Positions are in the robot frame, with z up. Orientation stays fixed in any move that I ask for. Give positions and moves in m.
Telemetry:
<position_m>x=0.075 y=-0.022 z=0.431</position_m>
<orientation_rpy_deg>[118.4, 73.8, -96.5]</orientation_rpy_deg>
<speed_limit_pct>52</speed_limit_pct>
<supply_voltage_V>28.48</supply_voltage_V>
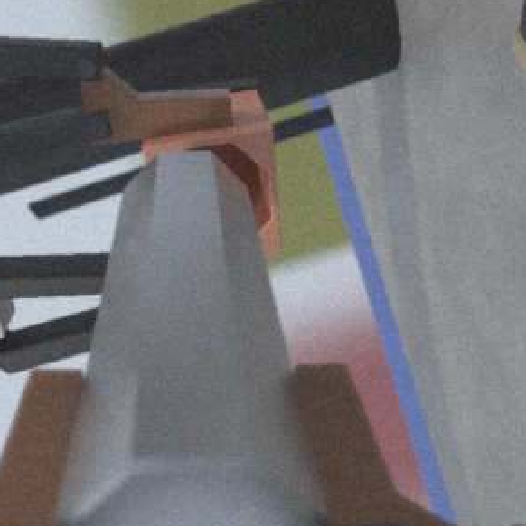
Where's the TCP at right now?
x=0.075 y=-0.022 z=0.431

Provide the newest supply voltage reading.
28.48 V
